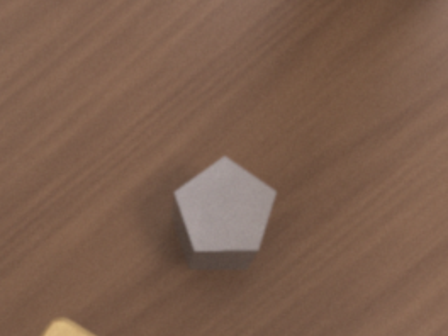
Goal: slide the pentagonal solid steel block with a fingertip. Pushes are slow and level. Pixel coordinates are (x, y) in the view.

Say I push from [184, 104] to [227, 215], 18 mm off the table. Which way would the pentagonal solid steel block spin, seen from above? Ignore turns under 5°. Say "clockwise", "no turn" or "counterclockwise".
clockwise
